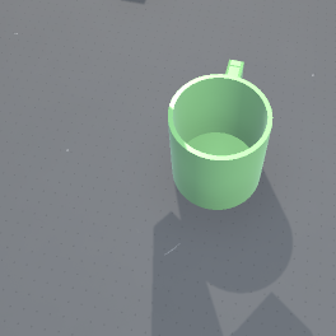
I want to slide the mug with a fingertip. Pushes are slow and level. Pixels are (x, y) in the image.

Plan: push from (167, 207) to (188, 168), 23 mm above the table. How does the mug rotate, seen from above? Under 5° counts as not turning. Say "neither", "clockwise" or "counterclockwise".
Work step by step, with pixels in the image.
In the image, it goes mostly up.
The center of mass is at (219, 141). Projected to the push's height, it's at (219, 148).
The push's line passes left of the center of mass.
Pushing up, left of the center of mass, turns it clockwise.
Answer: clockwise
